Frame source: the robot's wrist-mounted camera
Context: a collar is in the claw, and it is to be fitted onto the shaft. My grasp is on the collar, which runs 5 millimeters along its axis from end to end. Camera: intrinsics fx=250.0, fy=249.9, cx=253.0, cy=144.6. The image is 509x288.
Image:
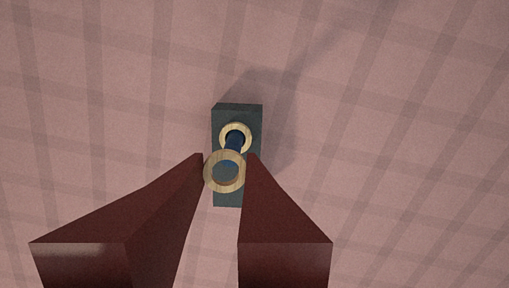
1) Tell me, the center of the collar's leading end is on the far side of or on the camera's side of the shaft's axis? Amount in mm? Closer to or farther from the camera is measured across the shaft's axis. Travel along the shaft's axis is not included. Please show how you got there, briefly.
Leading end at (225, 169), shaft at (229, 158)
Gap along the axis ≈ 12.9 mm
Pushed straight on, it lands at (228, 159)
Its miss has a component of 0.9 px away from the camera
Scale that way ≈ 1.6 px/mm
Offset = 0.9 / 1.6 = 0.6 mm
=> far side, 0.6 mm
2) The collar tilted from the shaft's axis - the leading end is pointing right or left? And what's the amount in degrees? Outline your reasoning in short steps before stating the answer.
Leading end at (225, 169)
10 mm back along its center line: (226, 177)
If it were straight, that would be at (222, 178)
The difference has a component of 4.1 px right
At about 2.07 px/mm, that's 4.1 / 2.07 = 2.0 mm
Its back end leans asin(2.0 / 10) = 12° that way, so its leading end points left
=> left, 12 deg
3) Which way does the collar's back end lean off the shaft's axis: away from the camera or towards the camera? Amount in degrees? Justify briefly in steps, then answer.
Leading end at (225, 169)
10 mm back along its center line: (226, 177)
If it were straight, that would be at (222, 178)
The difference has a component of 1.5 px towards the camera
At about 1.83 px/mm, that's 1.5 / 1.83 = 0.8 mm
Its back end leans asin(0.8 / 10) = 5° that way, so its leading end points away from the camera
=> towards, 5 deg
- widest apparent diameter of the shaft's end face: 19 px
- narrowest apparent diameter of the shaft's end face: 17 px
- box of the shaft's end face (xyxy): [220, 149, 239, 167]
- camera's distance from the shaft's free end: 14.3 cm
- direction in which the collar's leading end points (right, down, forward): [-0.19, -0.32, 0.93]
